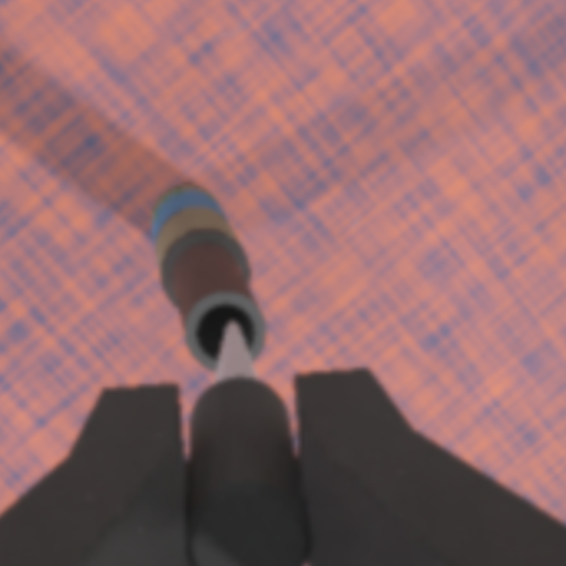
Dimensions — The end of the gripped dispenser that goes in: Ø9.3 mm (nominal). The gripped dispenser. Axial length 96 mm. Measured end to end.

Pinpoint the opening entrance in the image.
(225, 332)
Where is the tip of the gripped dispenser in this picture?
(232, 328)
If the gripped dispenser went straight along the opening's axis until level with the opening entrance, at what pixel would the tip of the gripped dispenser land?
(228, 315)
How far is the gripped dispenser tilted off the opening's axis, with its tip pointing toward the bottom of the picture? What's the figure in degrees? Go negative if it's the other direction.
-1
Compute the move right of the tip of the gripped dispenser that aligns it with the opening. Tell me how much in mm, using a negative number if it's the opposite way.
-0.4
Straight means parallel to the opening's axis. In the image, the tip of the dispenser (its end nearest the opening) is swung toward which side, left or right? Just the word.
right
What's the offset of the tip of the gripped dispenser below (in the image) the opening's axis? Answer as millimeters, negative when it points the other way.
-3.2
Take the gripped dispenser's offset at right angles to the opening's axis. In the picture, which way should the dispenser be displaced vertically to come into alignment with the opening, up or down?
Down
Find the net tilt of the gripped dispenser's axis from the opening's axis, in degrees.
4°
